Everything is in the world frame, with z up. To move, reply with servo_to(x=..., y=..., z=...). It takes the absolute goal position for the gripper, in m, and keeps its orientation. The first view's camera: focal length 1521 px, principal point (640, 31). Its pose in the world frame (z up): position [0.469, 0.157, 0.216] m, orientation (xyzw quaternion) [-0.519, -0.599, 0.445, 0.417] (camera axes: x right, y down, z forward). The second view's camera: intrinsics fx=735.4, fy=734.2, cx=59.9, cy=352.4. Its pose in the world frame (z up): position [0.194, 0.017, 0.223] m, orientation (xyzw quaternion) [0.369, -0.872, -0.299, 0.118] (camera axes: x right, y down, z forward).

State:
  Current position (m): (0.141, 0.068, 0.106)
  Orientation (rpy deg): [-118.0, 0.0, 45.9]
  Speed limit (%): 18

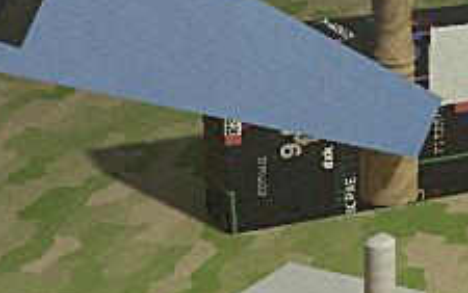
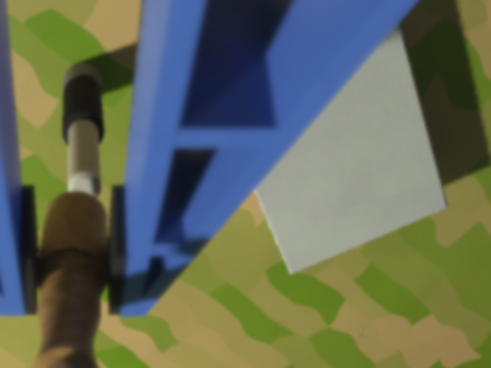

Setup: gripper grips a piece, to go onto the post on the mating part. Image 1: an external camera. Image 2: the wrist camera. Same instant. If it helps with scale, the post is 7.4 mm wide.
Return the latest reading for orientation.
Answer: [-118.0, 0.0, 45.9]
